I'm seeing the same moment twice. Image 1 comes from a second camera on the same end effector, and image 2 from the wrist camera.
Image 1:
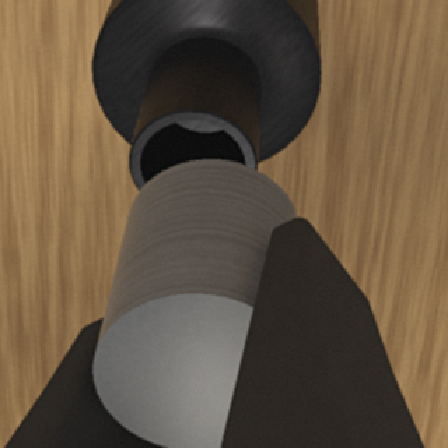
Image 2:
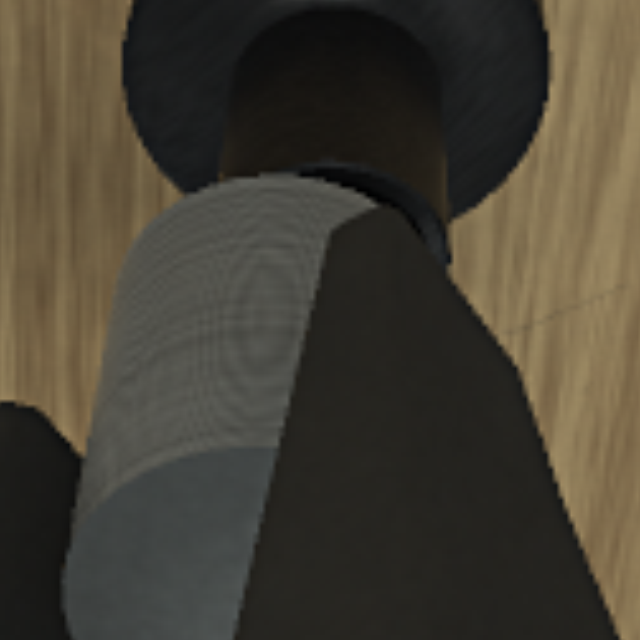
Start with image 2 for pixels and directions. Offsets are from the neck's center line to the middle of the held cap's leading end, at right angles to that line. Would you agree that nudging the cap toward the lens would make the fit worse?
Yes
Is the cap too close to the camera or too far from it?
Too close
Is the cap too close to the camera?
Yes.
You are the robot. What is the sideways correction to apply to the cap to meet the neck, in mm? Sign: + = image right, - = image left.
+3.1 mm
